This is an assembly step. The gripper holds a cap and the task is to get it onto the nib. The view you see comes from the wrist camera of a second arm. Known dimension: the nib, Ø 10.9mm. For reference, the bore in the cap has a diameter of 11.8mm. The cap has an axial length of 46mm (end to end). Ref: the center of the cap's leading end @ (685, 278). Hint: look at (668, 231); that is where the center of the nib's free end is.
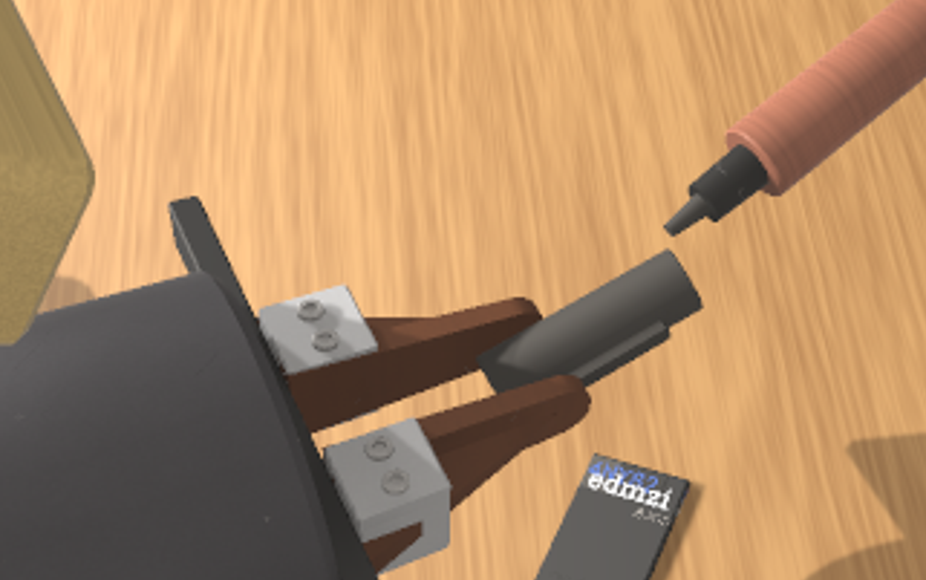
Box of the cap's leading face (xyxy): [667, 247, 703, 307]
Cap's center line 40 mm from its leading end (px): (519, 373)
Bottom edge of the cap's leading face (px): (703, 307)
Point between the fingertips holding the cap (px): (562, 356)
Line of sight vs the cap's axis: 85 deg
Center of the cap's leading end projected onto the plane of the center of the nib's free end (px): (692, 272)
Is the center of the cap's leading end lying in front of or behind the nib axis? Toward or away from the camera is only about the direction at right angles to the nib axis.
Behind
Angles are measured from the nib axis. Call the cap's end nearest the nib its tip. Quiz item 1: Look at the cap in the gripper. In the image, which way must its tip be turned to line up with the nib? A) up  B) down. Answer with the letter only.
A
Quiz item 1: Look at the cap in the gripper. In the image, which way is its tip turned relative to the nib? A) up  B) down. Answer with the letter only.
B
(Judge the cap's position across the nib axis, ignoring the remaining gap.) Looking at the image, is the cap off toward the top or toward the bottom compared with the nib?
It's off toward the bottom of the image.
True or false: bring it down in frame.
False
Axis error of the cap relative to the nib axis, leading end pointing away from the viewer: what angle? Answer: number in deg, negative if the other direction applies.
-9
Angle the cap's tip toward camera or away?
away
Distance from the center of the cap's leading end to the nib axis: 12.3 mm
